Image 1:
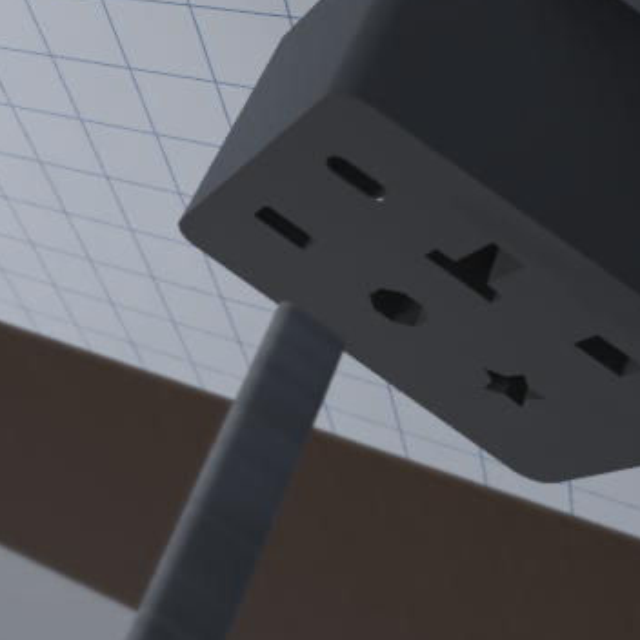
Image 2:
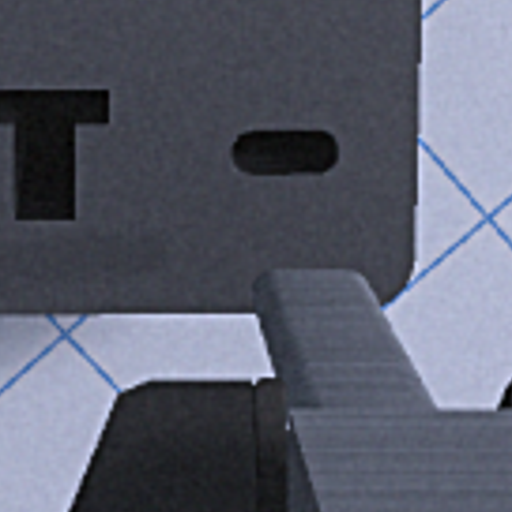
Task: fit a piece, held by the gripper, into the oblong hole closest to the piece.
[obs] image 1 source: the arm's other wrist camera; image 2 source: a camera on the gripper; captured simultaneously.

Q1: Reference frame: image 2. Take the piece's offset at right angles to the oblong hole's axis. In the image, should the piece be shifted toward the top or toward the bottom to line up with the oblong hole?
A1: Toward the top
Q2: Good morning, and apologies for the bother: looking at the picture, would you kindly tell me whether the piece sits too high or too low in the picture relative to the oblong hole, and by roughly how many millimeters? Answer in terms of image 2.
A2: Too low, by 6 mm
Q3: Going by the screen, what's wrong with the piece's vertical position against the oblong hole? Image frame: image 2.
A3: It's low
